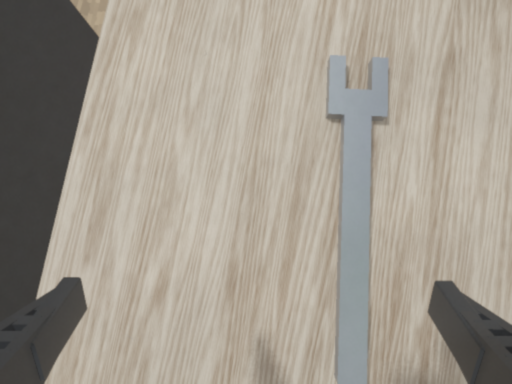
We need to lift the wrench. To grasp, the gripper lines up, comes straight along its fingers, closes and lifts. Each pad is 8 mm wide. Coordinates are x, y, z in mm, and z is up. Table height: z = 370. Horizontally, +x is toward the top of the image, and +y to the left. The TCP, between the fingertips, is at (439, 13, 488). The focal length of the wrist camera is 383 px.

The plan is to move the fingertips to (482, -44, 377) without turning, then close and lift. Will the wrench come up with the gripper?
Yes.

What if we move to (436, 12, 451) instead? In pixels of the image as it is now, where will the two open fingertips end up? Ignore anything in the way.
(134, 285) and (387, 287)

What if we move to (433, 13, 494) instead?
(74, 322) and (441, 326)
